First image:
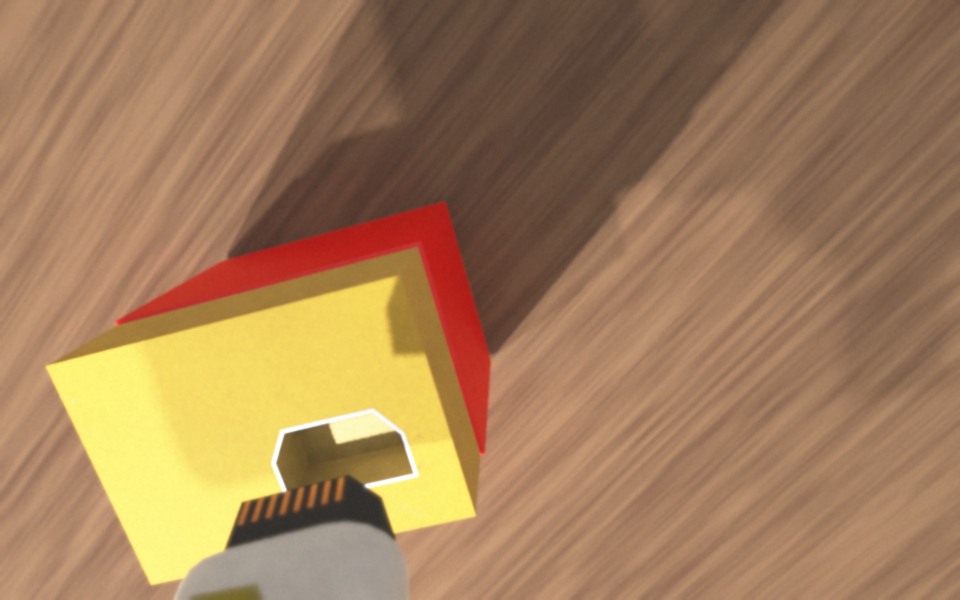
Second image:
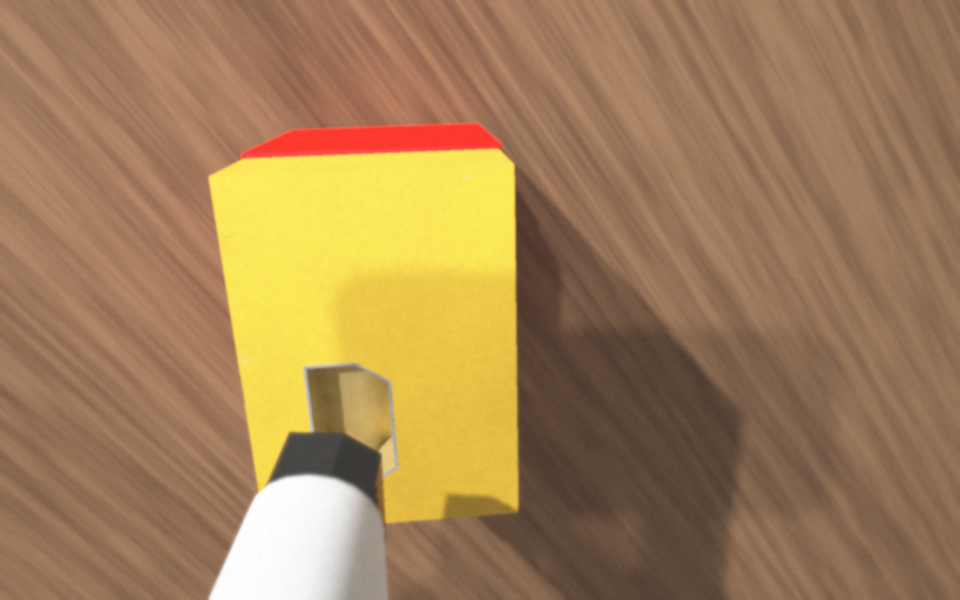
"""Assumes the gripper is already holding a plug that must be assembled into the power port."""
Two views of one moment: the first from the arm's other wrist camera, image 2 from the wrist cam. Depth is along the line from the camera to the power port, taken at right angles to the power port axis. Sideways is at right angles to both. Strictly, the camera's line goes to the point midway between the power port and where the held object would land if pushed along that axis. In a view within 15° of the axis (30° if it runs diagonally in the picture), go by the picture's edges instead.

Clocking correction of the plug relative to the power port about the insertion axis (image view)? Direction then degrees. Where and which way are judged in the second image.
CCW 2.5 deg
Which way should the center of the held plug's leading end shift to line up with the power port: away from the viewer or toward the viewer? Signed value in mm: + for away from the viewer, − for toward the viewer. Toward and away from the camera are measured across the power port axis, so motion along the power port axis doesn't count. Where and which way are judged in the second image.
0.0
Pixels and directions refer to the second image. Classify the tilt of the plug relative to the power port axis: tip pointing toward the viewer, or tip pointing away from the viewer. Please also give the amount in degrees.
toward, 8.0°
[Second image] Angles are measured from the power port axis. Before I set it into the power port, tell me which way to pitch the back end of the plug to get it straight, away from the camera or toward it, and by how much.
Toward the camera by 8.0°
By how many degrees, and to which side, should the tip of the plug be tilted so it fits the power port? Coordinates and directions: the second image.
3.9° to the left
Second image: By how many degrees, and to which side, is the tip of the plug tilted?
3.9° to the right
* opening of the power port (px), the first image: [340, 455]
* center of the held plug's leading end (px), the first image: [309, 520]
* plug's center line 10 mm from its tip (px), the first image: [293, 596]
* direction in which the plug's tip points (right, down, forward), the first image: [-0.10, -0.35, 0.93]
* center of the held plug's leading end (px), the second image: [341, 494]
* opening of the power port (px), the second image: [352, 428]
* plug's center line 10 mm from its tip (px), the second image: [318, 576]
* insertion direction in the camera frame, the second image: [-0.09, -0.32, 0.94]
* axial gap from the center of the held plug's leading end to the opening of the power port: 13.0 mm
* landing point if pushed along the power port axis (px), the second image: [353, 428]
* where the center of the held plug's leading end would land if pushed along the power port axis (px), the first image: [340, 455]
